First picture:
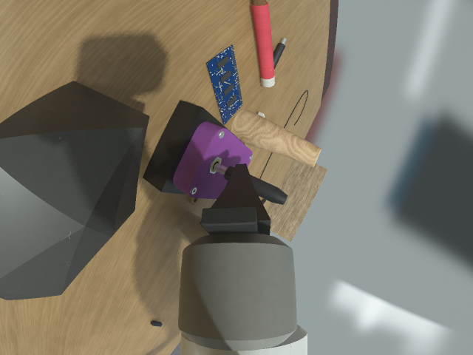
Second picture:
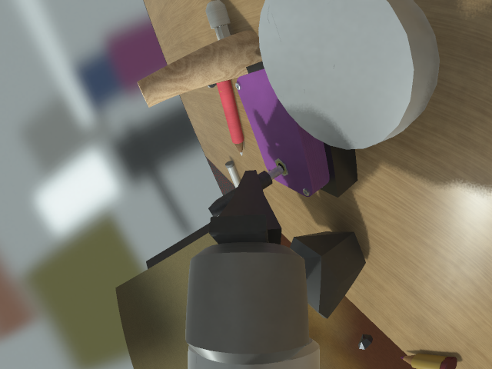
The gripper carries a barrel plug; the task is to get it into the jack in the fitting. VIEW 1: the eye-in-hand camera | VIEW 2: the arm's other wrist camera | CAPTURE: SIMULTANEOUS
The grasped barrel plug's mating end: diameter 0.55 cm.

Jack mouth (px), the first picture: [215, 165]
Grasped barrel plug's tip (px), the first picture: [215, 166]
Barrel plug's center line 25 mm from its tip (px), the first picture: [246, 181]
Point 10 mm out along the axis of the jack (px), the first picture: [227, 171]
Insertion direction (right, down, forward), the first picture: [-0.82, -0.44, 0.37]
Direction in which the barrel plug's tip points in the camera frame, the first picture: [-0.83, -0.40, 0.39]
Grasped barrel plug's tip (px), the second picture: [281, 168]
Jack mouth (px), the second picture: [281, 167]
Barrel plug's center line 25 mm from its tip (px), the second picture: [249, 189]
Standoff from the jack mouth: 0.0002 m
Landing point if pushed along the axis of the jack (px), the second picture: [282, 168]
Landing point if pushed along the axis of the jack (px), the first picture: [214, 166]
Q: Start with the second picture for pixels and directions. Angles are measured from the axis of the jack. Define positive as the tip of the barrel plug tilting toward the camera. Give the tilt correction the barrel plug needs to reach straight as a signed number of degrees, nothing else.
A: -3
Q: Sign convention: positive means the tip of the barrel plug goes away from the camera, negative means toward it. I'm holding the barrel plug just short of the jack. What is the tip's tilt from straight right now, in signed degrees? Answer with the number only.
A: -3
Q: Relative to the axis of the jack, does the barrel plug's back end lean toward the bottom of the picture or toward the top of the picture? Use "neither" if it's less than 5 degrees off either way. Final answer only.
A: neither
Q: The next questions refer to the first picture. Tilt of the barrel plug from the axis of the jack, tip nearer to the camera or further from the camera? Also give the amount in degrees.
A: 2 degrees further
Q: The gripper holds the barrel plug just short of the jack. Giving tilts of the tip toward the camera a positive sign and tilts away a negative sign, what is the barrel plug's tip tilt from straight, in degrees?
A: -2°
